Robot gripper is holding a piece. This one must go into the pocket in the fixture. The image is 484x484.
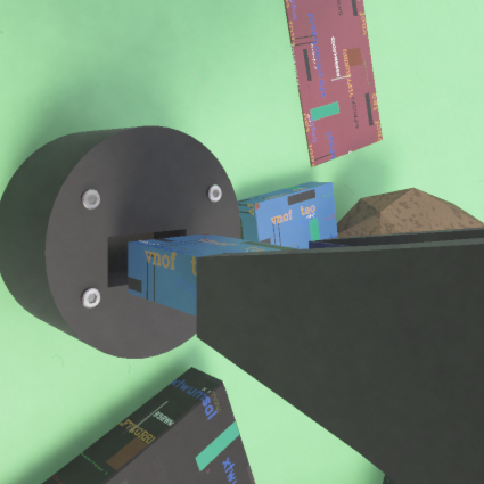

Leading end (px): (169, 261)
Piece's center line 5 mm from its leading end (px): (181, 264)
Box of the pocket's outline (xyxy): [107, 229, 186, 287]
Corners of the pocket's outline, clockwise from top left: (107, 236), (186, 229), (186, 274), (107, 287)
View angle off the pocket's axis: 34 degrees
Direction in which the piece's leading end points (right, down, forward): [-0.66, 0.00, 0.75]
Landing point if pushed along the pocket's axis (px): (148, 256)
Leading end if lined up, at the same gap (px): (169, 261)
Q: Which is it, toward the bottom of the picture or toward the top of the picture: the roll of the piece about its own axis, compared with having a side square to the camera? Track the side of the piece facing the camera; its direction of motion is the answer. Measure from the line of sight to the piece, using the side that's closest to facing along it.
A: Down
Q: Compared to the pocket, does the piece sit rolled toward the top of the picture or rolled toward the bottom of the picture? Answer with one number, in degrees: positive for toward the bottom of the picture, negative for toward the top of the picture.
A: 0
